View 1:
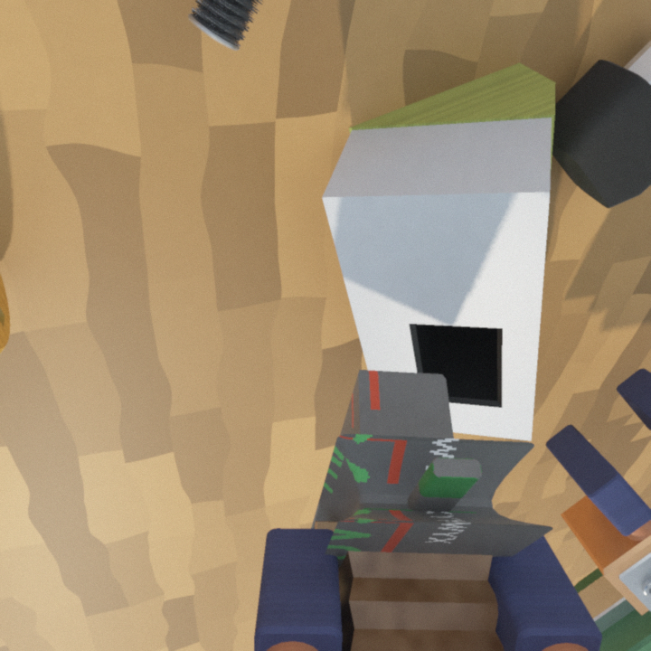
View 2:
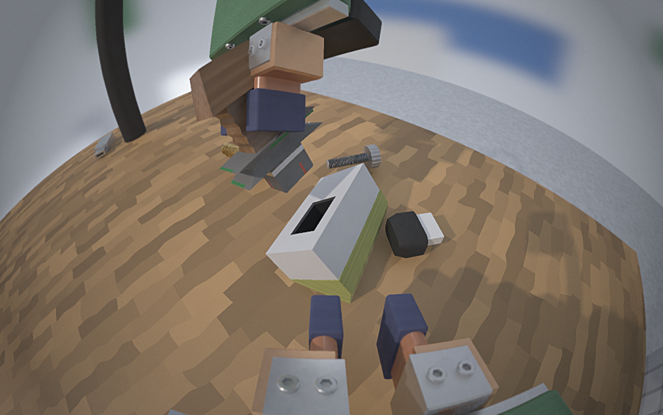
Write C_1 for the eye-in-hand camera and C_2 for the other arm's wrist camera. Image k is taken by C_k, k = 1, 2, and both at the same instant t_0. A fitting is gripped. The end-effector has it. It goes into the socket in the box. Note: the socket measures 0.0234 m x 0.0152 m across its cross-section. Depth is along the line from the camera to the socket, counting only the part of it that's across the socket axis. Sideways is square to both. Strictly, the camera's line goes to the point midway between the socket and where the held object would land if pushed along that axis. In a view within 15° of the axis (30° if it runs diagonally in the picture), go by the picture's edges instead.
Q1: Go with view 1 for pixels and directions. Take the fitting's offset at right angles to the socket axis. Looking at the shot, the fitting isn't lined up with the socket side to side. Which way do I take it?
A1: Right
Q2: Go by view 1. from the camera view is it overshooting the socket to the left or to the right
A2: to the left
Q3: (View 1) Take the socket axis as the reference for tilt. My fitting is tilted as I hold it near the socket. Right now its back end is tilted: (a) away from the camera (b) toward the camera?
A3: a
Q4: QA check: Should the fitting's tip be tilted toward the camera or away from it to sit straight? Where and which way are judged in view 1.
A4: The tip should be tilted 5° away from the camera.
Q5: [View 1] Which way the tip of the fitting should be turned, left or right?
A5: It should be turned to the right.
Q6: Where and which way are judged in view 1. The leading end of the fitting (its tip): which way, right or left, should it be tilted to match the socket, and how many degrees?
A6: Right, 15°
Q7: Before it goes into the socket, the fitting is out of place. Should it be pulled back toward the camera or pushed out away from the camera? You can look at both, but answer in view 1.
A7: Pushed out
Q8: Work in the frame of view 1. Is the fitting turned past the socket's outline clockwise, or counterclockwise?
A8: clockwise
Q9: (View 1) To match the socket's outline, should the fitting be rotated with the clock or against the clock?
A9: against
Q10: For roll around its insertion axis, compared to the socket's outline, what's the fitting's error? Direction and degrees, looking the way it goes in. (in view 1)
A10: Clockwise 19°
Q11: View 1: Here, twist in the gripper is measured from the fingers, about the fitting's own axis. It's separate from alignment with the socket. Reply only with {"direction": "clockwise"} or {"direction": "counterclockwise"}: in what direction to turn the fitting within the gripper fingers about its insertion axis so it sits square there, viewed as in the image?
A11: {"direction": "counterclockwise"}
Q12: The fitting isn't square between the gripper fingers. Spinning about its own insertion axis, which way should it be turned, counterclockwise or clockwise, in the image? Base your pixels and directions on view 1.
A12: counterclockwise
